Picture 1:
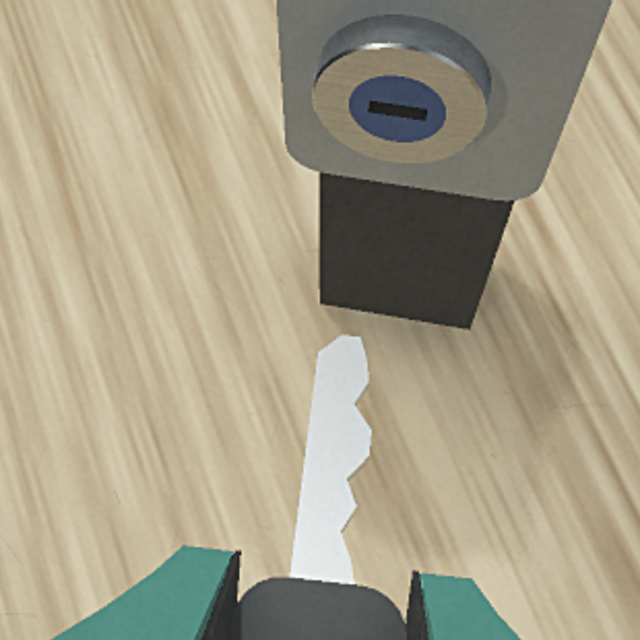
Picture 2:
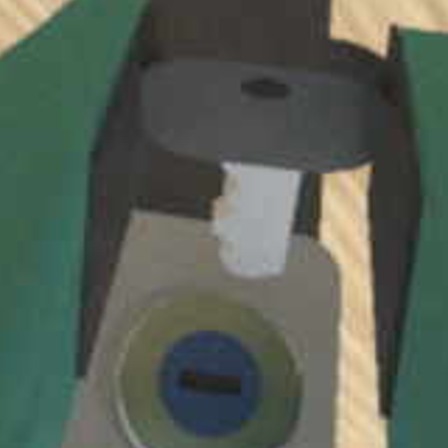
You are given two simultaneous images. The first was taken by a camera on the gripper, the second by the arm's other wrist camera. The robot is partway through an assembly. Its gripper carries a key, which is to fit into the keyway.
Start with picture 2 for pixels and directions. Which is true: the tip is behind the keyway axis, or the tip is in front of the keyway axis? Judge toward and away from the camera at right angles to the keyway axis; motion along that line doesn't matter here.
Behind

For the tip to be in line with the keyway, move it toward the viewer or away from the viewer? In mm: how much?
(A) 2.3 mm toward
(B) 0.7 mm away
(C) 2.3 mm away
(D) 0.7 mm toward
D
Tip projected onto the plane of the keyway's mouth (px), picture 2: [209, 376]
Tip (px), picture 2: [245, 266]
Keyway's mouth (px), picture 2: [210, 382]

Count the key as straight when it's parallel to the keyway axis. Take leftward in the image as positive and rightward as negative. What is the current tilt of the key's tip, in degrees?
-4°
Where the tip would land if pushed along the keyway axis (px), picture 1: [397, 114]
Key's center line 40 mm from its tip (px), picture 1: [318, 637]

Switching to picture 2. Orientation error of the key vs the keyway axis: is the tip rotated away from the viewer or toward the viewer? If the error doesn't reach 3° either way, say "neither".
Away
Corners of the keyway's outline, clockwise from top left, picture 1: [368, 99], [427, 108], [425, 120], [367, 112]
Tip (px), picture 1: [350, 340]
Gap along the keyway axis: 36.1 mm
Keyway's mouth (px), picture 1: [397, 110]
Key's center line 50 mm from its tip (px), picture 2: [267, 69]

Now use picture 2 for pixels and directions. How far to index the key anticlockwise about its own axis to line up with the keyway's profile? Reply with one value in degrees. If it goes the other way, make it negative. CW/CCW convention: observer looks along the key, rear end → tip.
1

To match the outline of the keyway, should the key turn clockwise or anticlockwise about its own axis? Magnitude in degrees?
Anticlockwise, 1°
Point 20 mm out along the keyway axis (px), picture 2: [228, 327]
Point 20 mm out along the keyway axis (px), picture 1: [371, 231]
